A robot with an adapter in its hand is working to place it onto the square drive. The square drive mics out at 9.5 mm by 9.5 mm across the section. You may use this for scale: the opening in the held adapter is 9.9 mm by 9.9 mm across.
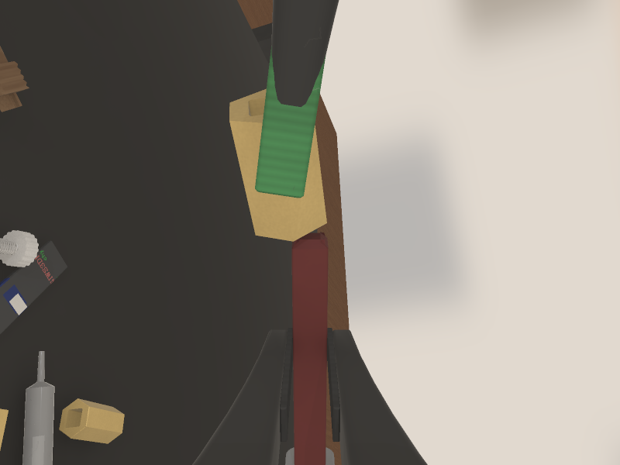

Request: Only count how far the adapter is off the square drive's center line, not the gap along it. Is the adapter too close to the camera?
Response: No.
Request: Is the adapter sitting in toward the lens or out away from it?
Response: out
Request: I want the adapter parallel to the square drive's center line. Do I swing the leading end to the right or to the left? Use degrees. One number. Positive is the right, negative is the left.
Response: -7
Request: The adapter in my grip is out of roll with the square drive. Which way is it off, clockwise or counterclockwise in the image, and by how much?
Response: Counterclockwise, by 6°.
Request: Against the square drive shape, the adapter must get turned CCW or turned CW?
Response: CW
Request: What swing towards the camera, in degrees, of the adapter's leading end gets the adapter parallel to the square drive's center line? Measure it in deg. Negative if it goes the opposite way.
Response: +18
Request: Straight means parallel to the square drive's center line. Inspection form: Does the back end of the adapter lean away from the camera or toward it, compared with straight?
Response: The back end leans 18° toward the camera.
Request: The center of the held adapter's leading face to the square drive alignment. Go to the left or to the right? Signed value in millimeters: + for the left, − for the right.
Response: -5.4
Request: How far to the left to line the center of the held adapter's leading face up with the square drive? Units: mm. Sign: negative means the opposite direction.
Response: -5.4
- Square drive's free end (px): (309, 236)
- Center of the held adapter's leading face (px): (289, 218)
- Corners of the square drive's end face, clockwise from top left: (295, 231), (324, 231), (325, 240), (294, 240)
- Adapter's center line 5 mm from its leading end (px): (286, 202)
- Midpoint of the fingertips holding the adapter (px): (283, 170)
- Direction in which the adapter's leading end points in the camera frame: [0.12, 0.80, 0.59]
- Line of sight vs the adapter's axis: 56°
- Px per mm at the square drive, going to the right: 3.8
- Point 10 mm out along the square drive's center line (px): (309, 199)
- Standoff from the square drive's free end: 4.2 mm
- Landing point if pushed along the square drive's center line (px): (289, 233)
